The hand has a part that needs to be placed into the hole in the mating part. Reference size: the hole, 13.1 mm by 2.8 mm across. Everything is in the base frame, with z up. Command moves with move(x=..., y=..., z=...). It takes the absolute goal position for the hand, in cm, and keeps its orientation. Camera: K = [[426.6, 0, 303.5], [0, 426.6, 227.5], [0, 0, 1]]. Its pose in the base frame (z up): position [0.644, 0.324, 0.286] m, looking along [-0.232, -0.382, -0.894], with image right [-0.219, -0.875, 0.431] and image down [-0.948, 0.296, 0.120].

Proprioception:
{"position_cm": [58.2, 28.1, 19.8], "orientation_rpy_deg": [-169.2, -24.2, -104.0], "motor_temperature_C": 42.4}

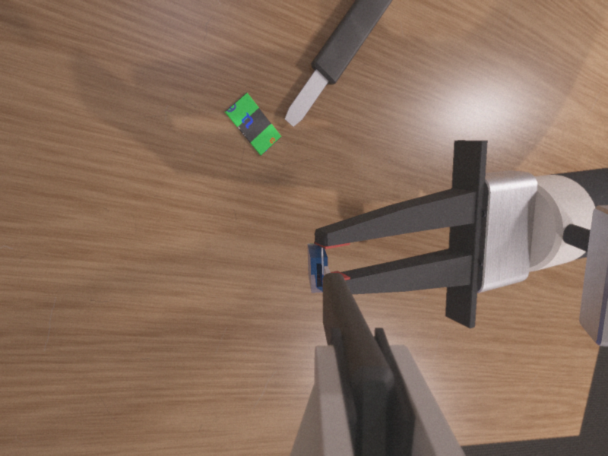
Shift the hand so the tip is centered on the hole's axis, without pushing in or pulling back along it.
move(x=57.8, y=28.3, z=19.7)
